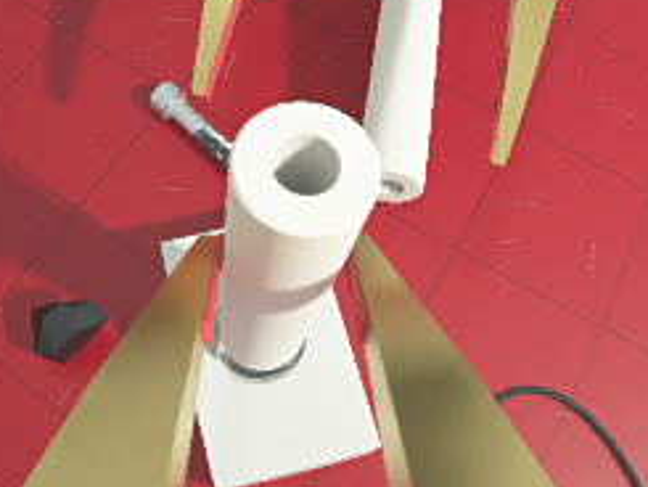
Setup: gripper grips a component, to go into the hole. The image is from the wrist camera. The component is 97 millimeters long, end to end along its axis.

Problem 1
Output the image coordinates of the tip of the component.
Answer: [261, 329]

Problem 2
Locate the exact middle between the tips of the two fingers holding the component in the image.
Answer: [283, 241]

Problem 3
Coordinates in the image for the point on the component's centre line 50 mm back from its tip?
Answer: [278, 268]

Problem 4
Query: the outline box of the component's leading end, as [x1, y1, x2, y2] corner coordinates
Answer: [219, 290, 303, 370]

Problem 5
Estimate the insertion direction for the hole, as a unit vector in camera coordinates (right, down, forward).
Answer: [0.00, 0.56, 0.83]

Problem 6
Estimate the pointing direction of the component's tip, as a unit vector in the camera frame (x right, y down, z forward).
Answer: [-0.09, 0.57, 0.82]

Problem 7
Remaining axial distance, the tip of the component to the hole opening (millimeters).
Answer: Can't tell exactly when looking along the axis: about 0 to 13 mm. A look from the side would settle it.

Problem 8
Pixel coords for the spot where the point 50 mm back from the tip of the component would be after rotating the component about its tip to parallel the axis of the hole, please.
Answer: [256, 270]

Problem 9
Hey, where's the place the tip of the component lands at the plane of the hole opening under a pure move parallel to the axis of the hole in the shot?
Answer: [262, 333]

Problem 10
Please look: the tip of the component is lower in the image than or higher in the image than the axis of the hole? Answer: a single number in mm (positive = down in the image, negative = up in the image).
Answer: -0.6

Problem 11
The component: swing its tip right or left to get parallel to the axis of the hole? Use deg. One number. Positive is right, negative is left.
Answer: 5

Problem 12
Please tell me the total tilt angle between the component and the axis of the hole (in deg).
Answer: 5°
